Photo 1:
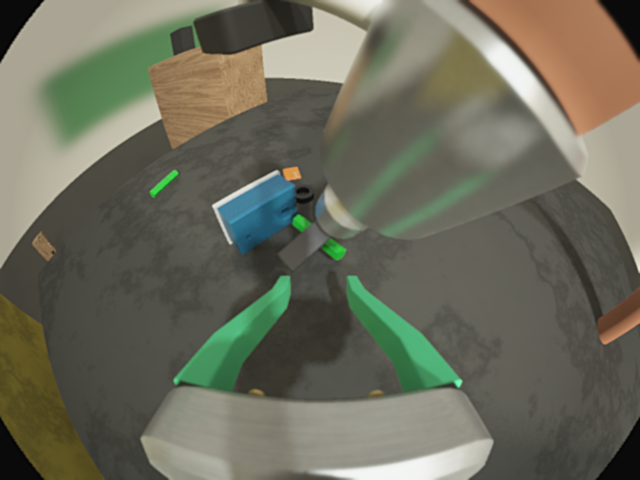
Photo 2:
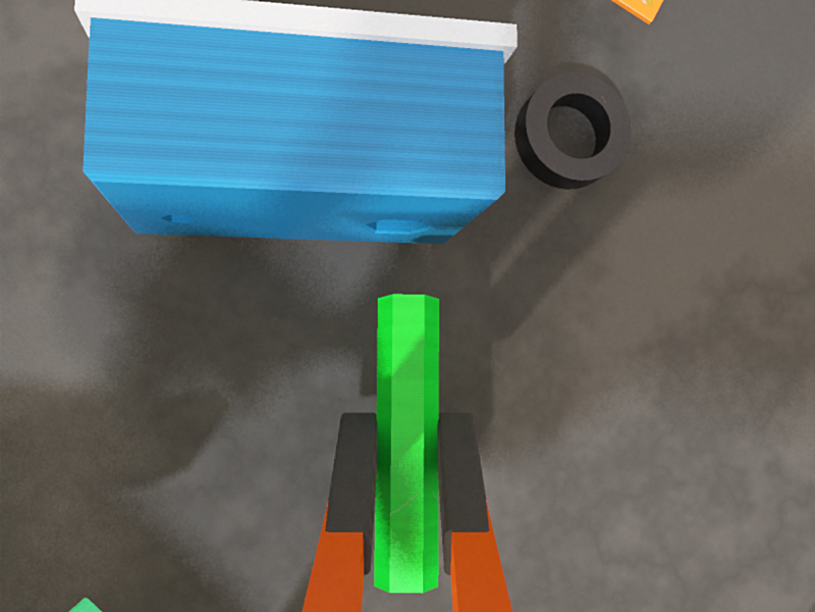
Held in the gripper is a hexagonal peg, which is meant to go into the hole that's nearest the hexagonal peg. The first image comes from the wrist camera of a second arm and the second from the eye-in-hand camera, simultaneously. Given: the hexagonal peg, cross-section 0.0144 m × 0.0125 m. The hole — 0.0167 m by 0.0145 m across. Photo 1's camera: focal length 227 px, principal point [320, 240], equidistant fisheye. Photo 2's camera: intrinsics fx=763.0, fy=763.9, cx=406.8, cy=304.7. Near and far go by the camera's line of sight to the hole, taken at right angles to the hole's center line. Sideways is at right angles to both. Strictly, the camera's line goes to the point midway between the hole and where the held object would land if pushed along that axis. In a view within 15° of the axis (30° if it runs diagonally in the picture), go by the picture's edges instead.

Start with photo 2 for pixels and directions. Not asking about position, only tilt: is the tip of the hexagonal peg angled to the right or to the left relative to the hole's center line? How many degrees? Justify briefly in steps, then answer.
Tip at [408, 298]
50 mm back along its center line: [406, 516]
If it were straight, that would be at [408, 515]
The difference has a component of 1.9 px to the left
At about 4.38 px/mm, that's 1.9 / 4.38 = 0.4 mm
Its back end leans asin(0.4 / 50) = 0° that way
Answer: 0°

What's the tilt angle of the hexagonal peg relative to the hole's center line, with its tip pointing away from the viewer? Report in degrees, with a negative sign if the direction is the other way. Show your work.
Tip at [408, 298]
50 mm back along its center line: [406, 516]
If it were straight, that would be at [408, 515]
The difference has a component of 1.2 px toward the viewer
At about 0.72 px/mm, that's 1.2 / 0.72 = 1.7 mm
Its back end leans asin(1.7 / 50) = 2° that way, so its tip points away from the viewer
Answer: 2

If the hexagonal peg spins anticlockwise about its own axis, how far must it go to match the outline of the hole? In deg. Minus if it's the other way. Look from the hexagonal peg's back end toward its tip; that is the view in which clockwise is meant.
-10
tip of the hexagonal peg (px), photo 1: [297, 220]
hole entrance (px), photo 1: [285, 213]
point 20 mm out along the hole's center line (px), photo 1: [297, 223]
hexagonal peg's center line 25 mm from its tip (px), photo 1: [312, 232]
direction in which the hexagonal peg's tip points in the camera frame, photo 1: [-0.68, -0.54, 0.49]
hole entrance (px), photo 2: [397, 227]
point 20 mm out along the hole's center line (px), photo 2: [397, 310]
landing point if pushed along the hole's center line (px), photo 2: [408, 227]
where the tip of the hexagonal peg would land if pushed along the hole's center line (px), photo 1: [287, 212]

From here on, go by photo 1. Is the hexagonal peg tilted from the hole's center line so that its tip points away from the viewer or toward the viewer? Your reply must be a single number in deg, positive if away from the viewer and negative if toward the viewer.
2

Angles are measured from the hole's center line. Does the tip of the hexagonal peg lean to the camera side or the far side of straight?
It leans to the far side, by 2°.
